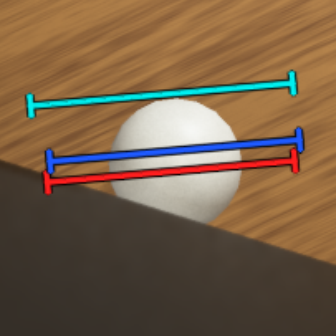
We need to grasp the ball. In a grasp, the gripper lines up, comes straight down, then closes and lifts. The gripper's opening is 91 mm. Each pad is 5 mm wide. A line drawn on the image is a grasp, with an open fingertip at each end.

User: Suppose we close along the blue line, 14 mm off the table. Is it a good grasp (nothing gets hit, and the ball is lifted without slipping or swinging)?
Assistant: Yes
